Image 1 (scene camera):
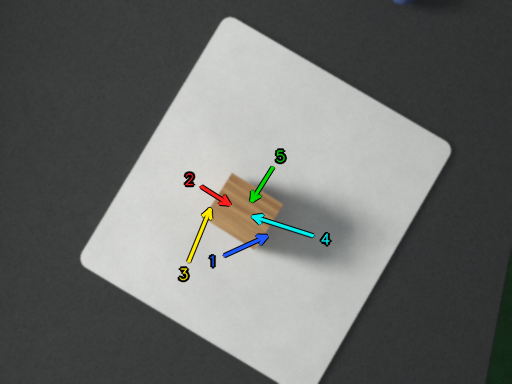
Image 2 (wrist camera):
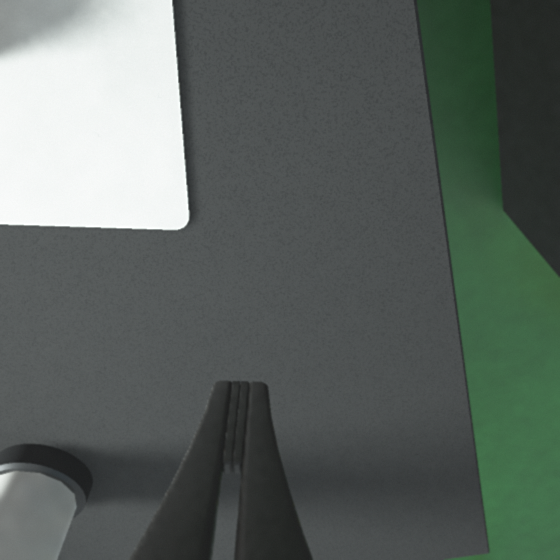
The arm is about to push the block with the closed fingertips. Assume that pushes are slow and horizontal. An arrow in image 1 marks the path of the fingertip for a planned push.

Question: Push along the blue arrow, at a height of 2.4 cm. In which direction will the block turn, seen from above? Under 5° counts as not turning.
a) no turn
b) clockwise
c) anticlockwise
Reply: c
